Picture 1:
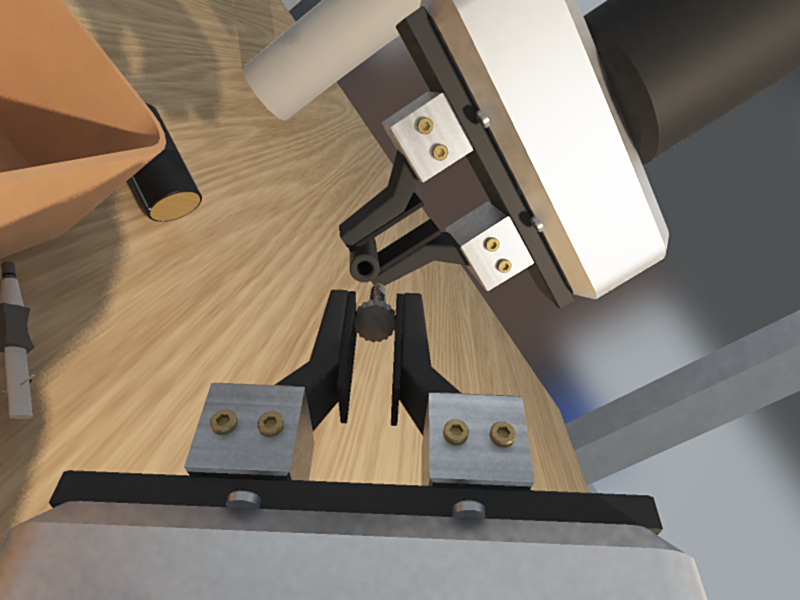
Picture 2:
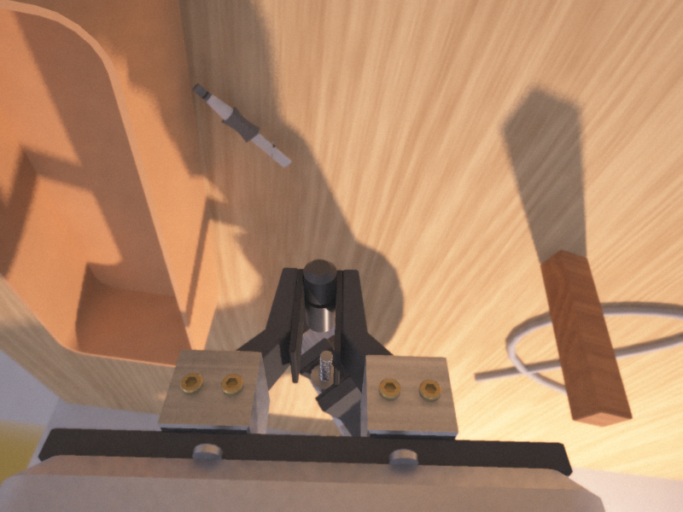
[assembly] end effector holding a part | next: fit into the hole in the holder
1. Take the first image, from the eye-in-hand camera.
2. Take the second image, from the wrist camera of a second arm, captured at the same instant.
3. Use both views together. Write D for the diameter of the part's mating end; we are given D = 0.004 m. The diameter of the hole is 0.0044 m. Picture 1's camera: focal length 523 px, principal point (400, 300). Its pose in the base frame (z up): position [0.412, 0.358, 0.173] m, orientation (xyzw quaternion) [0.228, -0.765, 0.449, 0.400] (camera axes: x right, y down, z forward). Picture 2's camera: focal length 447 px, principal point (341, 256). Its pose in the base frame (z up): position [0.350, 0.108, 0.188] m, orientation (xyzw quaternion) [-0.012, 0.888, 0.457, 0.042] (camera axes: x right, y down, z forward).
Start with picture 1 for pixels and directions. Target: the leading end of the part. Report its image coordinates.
(378, 290)

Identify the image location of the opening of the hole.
(364, 269)

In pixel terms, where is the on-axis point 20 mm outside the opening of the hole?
(366, 297)

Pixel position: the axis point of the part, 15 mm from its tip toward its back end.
(375, 316)

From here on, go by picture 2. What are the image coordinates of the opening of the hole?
(320, 320)

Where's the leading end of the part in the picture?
(326, 356)

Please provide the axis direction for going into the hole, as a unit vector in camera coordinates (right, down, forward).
[0.02, -0.67, -0.75]

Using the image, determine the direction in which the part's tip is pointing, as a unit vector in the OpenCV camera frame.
[0.07, -0.60, -0.80]

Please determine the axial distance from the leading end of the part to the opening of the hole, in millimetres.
15.5 mm

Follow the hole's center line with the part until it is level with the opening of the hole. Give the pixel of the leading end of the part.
(326, 329)

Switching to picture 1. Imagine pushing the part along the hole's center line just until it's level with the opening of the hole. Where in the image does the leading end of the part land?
(376, 268)

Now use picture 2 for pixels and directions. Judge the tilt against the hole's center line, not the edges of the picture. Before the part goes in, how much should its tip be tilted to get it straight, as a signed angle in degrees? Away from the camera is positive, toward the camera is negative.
+5°

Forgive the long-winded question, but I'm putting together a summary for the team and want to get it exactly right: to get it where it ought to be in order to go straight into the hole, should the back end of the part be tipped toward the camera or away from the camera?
Toward

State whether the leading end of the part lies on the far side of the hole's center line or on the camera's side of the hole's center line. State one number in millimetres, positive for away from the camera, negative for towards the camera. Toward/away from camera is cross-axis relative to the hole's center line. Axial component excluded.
-2.9

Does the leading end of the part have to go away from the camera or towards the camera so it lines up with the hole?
Away

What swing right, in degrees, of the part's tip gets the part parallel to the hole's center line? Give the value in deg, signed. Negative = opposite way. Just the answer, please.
-2

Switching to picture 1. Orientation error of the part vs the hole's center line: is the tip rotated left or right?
Right

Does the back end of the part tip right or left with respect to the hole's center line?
Left
